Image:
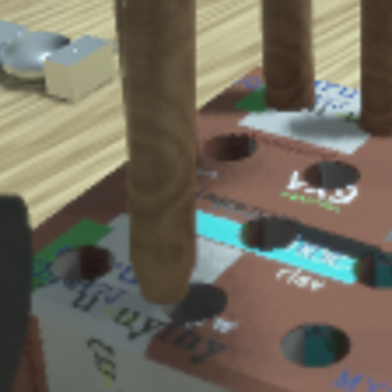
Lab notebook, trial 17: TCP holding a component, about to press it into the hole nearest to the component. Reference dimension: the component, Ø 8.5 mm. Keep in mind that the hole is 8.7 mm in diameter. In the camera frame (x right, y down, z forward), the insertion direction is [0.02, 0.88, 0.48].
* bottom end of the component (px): [164, 294]
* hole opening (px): [193, 302]
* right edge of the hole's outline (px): [227, 298]
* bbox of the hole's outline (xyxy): [160, 282, 227, 322]
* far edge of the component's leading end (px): [163, 283]
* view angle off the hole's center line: 53.7°
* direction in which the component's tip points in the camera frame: [-0.03, 0.93, 0.36]
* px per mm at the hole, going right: 7.8
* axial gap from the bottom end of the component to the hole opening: 2 mm
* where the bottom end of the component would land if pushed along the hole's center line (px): [165, 305]
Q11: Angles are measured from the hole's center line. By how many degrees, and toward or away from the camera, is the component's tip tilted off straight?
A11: 7.3 degrees, toward the camera.
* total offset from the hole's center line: 4 mm
